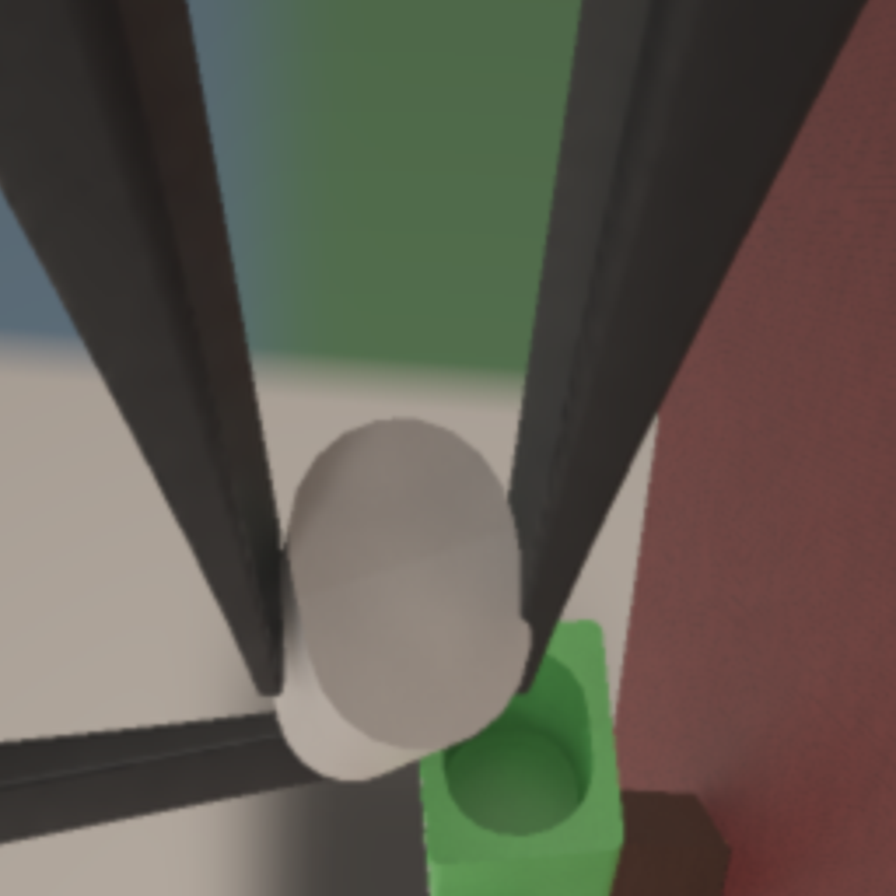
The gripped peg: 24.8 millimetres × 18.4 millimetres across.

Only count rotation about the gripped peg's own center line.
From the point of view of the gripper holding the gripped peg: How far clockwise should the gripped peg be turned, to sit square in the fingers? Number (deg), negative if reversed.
11

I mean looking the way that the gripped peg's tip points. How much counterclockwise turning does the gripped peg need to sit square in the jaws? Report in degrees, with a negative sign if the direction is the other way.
-11

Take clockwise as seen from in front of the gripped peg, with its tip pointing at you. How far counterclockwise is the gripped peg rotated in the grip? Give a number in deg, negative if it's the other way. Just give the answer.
-11

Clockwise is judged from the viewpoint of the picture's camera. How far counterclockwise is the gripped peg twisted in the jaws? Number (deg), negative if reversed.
11
